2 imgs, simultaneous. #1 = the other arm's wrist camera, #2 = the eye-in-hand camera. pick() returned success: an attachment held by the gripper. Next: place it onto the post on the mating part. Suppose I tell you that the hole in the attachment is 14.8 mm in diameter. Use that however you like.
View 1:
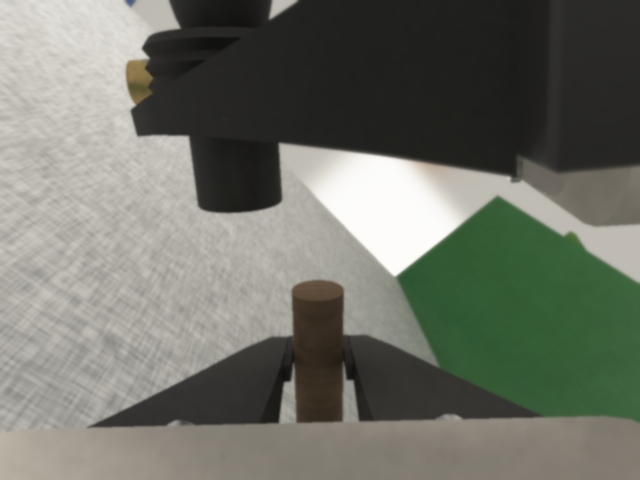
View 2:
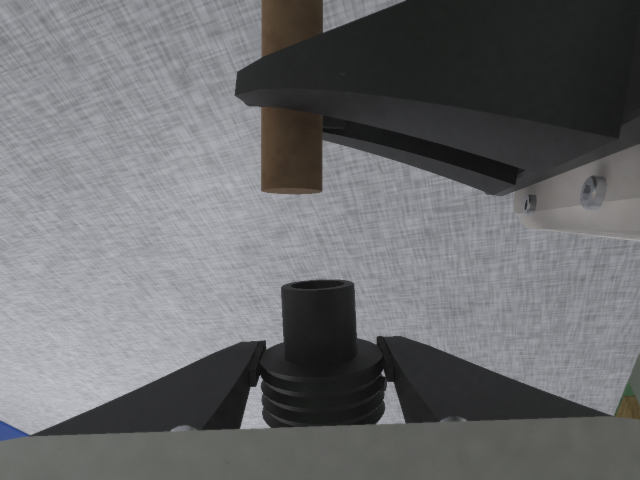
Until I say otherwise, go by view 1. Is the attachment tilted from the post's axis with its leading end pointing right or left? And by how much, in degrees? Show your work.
Leading end at (241, 202)
30 mm back along its center line: (228, 67)
If it were straight, that would be at (231, 68)
The difference has a component of 3.0 px left
At about 4.66 px/mm, that's 3.0 / 4.66 = 0.6 mm
Its rear end leans asin(0.6 / 30) = 1° that way, so its leading end points right
Answer: 1 degree right
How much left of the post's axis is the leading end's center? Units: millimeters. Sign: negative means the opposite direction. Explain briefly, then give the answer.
Leading end at (241, 202), post at (317, 289)
Gap along the axis ≈ 23.4 mm
Pushed straight on, it lands at (247, 292)
Its miss has a component of 70.5 px left
Scale that way ≈ 3.87 px/mm
Offset = 70.5 / 3.87 = 18.2 mm
Answer: 18.2
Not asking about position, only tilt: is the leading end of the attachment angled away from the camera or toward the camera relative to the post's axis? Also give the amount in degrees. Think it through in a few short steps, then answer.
If it were straight, the attachment would be seen about 80° from end-on
It's seen about 77° from end-on
Its rear end leans 80 - 77 = 3° toward the camera, so its leading end points away from the camera
Answer: 3 degrees away
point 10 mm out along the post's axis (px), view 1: (317, 253)
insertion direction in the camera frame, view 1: [0.01, 0.96, 0.27]
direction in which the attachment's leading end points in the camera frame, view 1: [0.03, 0.95, 0.32]
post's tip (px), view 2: (291, 191)
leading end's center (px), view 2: (317, 284)
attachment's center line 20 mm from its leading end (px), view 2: (321, 357)
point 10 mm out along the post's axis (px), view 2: (291, 235)
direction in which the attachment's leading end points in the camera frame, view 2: [-0.05, -1.00, -0.02]
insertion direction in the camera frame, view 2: [0.00, -1.00, -0.02]
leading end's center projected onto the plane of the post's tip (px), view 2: (317, 198)
